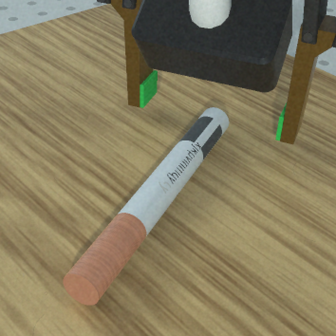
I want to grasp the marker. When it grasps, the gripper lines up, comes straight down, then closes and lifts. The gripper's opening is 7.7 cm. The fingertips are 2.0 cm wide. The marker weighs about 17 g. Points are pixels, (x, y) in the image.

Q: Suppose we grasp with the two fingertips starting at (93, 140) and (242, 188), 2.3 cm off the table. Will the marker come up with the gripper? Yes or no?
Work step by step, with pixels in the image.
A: Way in: clear.
Between the pads: nothing. They close 0.7 cm short of it.
Answer: No
